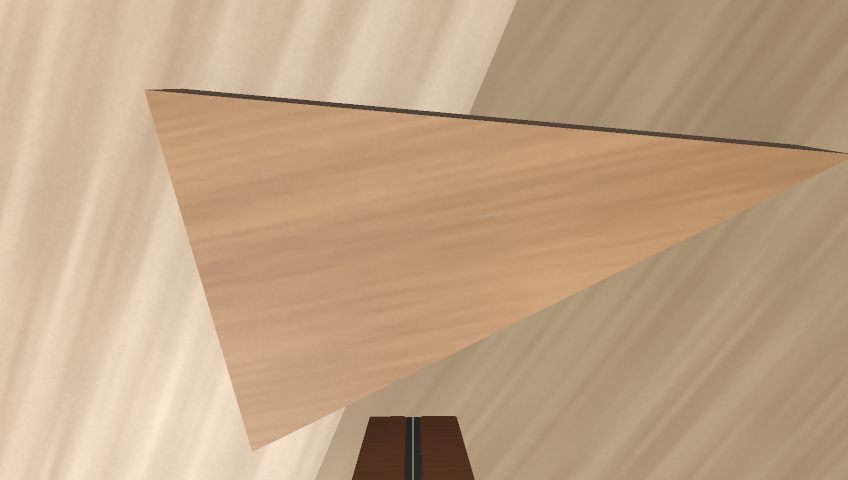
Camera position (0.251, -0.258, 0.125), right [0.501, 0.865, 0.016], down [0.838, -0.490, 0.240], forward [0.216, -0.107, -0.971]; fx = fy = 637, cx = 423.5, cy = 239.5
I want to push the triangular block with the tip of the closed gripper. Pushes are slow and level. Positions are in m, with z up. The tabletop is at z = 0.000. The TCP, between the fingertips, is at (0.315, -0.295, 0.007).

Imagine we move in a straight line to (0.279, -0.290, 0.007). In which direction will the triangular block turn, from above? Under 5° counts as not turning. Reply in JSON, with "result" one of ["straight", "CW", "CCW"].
{"result": "CW"}

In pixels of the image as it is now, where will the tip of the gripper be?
(344, 294)

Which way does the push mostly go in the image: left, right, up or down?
up

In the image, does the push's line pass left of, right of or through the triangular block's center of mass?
Left of it

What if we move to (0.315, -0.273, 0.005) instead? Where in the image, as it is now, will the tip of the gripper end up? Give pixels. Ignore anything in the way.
(507, 390)
